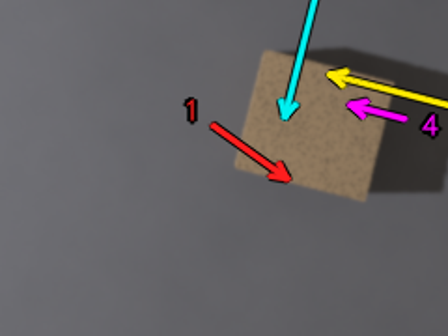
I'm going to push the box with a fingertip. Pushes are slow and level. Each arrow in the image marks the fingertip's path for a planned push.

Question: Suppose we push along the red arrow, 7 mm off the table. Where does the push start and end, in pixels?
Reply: From (213, 125) to (287, 178)

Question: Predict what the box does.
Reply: It slides, and turns counterclockwise by about 35° (seen from above).
